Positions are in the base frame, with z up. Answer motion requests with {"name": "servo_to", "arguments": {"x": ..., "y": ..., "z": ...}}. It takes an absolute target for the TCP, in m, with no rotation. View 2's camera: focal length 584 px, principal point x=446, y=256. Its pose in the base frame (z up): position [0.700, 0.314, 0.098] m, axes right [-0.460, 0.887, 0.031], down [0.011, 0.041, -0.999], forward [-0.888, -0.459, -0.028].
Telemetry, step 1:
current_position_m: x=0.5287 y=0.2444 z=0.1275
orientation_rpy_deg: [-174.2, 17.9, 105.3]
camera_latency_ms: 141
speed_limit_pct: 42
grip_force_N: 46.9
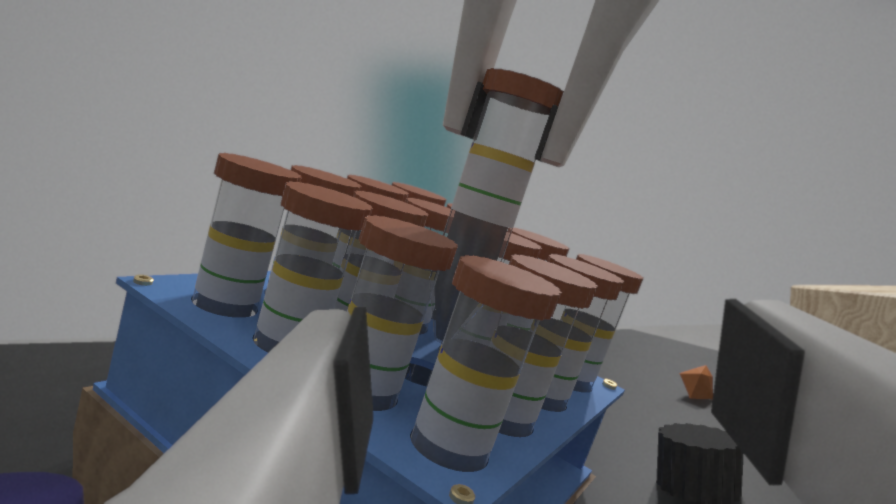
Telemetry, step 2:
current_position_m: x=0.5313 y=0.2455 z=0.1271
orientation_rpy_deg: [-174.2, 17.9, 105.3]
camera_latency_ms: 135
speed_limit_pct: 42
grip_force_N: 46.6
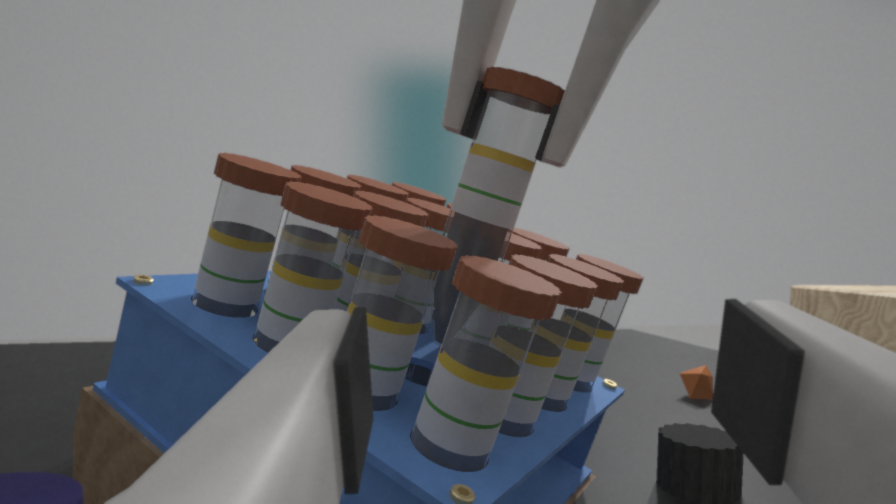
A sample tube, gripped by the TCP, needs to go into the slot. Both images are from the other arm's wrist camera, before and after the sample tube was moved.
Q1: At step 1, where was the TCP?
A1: x=0.5287 y=0.2444 z=0.1275
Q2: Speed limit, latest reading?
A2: 42%
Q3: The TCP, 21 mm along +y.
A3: {"name": "servo_to", "arguments": {"x": 0.5313, "y": 0.2665, "z": 0.1271}}
